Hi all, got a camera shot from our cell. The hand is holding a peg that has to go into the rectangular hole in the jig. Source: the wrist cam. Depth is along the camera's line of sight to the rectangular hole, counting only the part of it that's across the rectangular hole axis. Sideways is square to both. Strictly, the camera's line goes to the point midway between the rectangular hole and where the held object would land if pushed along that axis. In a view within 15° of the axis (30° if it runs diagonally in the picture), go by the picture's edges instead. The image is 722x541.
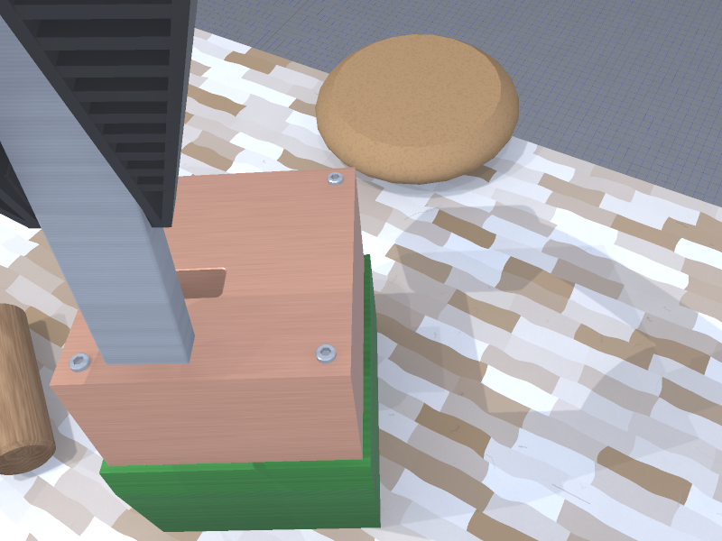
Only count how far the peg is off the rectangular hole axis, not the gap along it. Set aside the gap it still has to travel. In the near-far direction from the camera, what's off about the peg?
It's too near the camera.
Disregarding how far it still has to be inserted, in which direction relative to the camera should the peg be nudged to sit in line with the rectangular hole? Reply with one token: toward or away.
away
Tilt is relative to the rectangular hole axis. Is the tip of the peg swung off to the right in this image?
No.
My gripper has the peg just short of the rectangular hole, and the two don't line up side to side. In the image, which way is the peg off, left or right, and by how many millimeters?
Left, 13 mm
